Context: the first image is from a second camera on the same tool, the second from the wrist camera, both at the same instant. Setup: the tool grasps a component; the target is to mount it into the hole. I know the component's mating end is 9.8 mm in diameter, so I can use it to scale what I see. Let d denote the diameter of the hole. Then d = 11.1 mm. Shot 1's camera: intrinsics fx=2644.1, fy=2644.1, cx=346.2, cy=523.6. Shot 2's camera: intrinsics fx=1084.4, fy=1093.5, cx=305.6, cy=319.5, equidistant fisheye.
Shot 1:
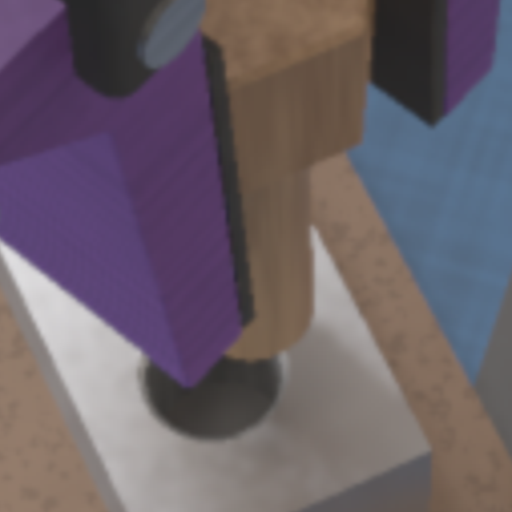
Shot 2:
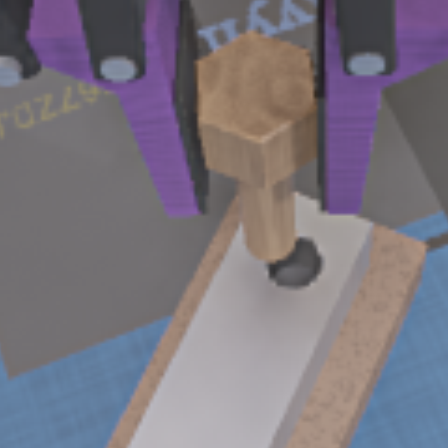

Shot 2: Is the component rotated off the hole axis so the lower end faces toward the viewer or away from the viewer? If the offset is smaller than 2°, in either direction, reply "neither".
neither

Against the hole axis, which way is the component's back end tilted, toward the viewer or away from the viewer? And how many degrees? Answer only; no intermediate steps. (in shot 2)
1° away

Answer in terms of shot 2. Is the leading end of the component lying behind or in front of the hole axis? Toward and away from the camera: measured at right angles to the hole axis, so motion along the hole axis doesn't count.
Behind

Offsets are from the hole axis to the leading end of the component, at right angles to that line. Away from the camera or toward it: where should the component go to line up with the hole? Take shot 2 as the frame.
Toward it

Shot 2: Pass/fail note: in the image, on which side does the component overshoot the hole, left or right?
Left
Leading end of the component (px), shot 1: [252, 302]
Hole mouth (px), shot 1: [213, 371]
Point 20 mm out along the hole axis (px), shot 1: [196, 261]
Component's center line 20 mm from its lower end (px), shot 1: [242, 184]
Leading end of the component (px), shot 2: [270, 238]
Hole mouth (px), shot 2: [293, 260]
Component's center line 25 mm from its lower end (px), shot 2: [263, 171]
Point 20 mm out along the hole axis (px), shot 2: [290, 214]
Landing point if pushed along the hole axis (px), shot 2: [272, 255]
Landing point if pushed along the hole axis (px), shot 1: [257, 344]
